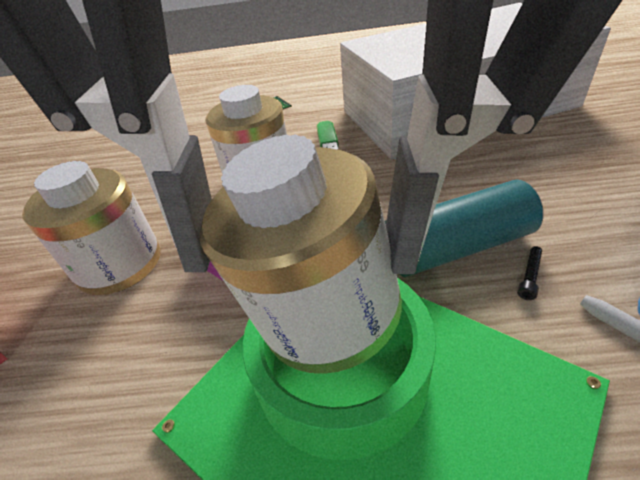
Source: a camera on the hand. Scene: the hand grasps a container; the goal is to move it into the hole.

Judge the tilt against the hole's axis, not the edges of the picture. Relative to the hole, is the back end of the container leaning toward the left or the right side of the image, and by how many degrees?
Toward the left side, 10 degrees
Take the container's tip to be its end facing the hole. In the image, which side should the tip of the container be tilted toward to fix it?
Left
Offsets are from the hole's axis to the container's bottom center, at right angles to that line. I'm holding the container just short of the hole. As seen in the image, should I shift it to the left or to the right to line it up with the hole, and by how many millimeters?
To the right, 1.0 mm
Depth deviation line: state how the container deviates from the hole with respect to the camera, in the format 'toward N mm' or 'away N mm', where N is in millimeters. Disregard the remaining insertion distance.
away 1.4 mm
